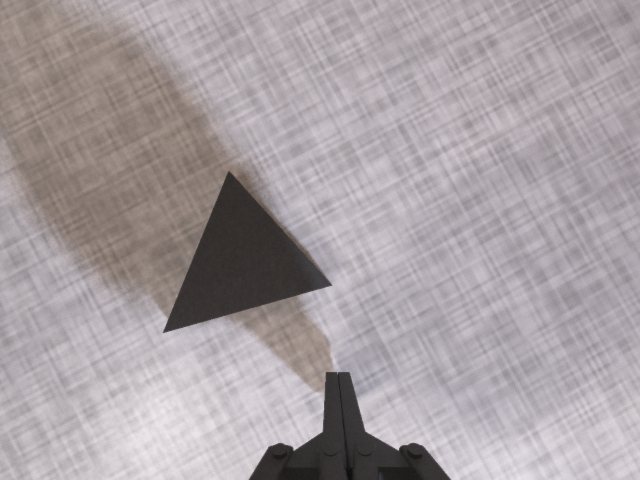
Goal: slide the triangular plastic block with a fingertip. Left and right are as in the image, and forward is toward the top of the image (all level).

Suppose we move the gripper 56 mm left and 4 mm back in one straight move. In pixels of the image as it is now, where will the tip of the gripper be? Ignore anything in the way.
(204, 402)

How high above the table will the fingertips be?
8 mm

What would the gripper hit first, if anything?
Nothing

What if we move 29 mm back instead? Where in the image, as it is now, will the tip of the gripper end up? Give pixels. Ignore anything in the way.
(337, 461)

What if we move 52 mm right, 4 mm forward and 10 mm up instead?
(468, 390)
